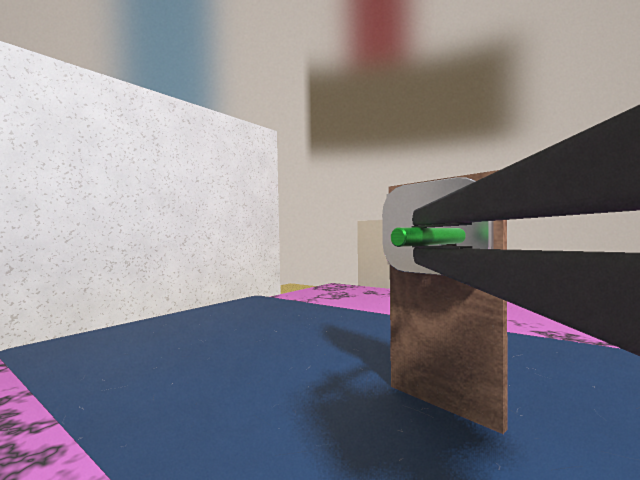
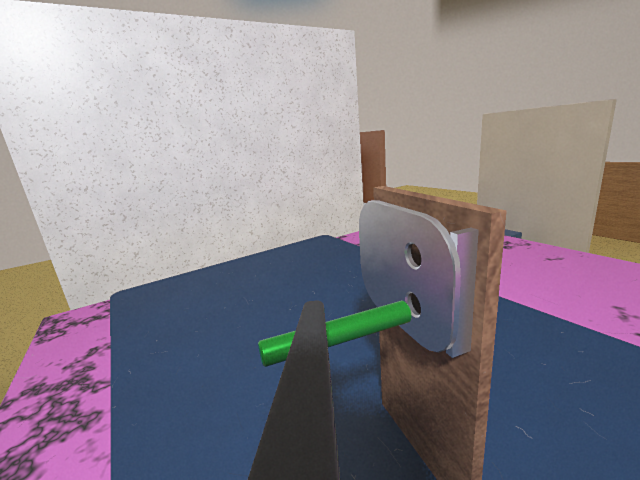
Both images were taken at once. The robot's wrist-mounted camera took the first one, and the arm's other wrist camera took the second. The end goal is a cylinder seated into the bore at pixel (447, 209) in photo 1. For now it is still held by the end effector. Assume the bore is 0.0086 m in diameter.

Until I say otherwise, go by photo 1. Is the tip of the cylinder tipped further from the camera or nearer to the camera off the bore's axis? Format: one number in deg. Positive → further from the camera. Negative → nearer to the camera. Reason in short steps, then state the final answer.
Tip at (458, 235)
30 mm back along its center line: (424, 236)
If it were straight, that would be at (424, 237)
The difference has a component of 0.1 px further from the camera
At about 2.16 px/mm, that's 0.1 / 2.16 = 0.0 mm
Its back end leans asin(0.0 / 30) = 0° that way
Final answer: 0
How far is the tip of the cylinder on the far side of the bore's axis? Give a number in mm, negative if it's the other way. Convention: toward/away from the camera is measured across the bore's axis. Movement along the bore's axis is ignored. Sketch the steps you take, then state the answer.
Photo 1: tip at (458, 235), bore at (447, 209)
Photo 2: tip at (406, 311), bore at (412, 255)
Let g be the gap along the axis, d the offset away from photo 1's camera, and s the offset downward in photo 1
s ≈ 13.1 mm
In photo 1 it looks -6.4 mm out along the axis: 0.46 g + 0.88 d - 0.07 s = -6.4
In photo 2 it looks 6.7 mm out along the axis: 0.84 g + 0.47 d + 0.26 s = 6.7
Solving: g = 10.5 mm, d = -11.7 mm
Final answer: -11.7
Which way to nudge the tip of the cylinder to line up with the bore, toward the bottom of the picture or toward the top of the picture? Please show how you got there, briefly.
Tip at (458, 235), bore at (447, 209)
Gap along the axis ≈ 10.5 mm
Pushed straight in, it lands at (468, 235)
Its miss has a component of 25.8 px toward the bottom of the picture
Scale that way ≈ 1.96 px/mm
Offset = 25.8 / 1.96 = 13.2 mm
Final answer: Up
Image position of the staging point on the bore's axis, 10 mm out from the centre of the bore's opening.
(437, 208)
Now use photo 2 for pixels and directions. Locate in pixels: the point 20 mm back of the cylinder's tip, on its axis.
(351, 327)
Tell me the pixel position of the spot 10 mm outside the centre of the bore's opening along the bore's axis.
(388, 261)
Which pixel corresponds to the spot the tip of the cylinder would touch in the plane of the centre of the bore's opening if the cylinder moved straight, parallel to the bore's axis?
(432, 303)
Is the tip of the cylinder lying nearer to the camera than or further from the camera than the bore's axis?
Nearer
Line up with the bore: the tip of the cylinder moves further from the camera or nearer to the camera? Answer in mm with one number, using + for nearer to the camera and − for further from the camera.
-2.4
